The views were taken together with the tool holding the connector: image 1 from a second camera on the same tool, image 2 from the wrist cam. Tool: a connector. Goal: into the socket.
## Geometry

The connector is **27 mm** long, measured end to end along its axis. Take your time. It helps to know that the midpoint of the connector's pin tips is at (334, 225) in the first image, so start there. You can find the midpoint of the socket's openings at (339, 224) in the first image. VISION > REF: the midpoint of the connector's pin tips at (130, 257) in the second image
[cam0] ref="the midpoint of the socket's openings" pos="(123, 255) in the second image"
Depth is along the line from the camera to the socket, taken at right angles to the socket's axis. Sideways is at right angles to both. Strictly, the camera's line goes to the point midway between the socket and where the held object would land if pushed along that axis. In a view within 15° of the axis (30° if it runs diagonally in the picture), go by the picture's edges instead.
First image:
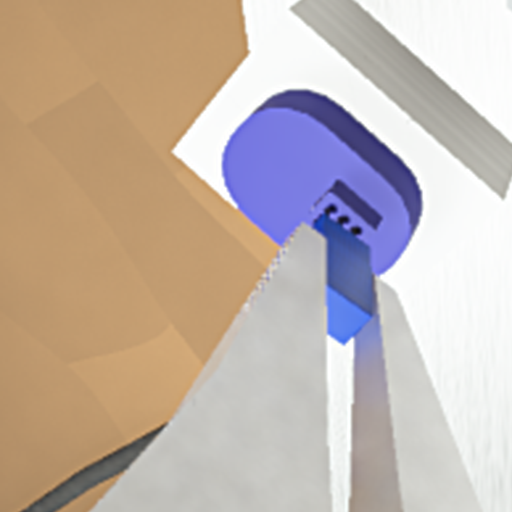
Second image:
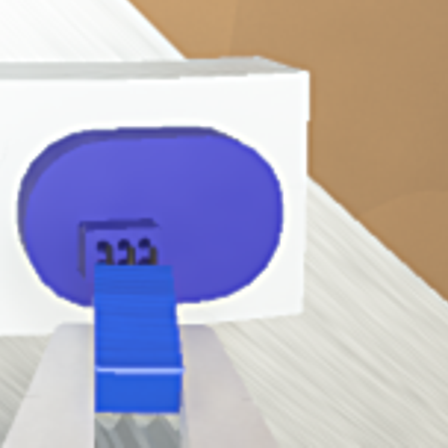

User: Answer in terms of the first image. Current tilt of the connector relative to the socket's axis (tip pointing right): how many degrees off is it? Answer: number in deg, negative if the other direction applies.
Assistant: -13
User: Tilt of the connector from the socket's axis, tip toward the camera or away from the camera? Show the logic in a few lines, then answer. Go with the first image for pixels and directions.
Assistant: Tip at (334, 225)
20 mm back along its center line: (333, 287)
If it were straight, that would be at (288, 294)
The difference has a component of 25.5 px toward the camera
At about 5.84 px/mm, that's 25.5 / 5.84 = 4.4 mm
Its tail end leans asin(4.4 / 20) = 13° that way, so its tip points away from the camera
Answer: Away
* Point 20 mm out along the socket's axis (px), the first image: (295, 292)
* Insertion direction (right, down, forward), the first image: [0.29, -0.41, 0.87]
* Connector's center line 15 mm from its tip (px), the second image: (134, 326)
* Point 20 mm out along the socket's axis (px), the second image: (165, 307)
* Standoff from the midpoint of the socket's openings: 1.1 mm
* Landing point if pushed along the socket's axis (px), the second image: (128, 254)
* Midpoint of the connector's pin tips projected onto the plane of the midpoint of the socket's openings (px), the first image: (336, 222)
